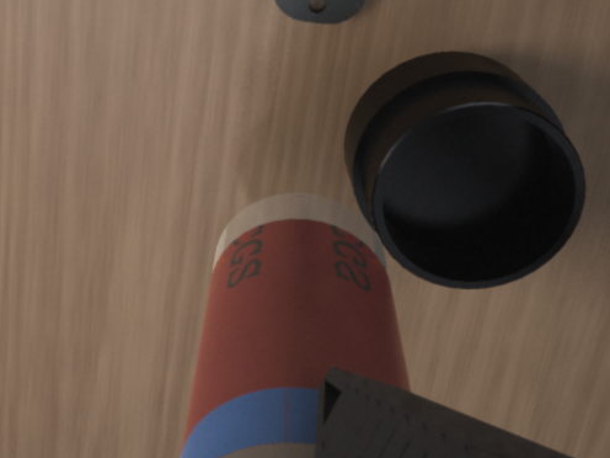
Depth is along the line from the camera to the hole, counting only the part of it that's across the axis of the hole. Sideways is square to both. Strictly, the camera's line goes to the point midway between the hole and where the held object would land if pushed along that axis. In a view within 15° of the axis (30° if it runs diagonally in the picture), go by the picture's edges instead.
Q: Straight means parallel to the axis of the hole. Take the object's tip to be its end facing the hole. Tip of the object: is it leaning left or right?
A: Right.
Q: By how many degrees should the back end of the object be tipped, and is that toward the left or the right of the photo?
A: 5°, toward the right.
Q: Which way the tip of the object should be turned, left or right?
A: It should be turned to the left.
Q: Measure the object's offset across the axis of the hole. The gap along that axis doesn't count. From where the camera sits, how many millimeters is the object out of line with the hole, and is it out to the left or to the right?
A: 38.0 mm, to the left
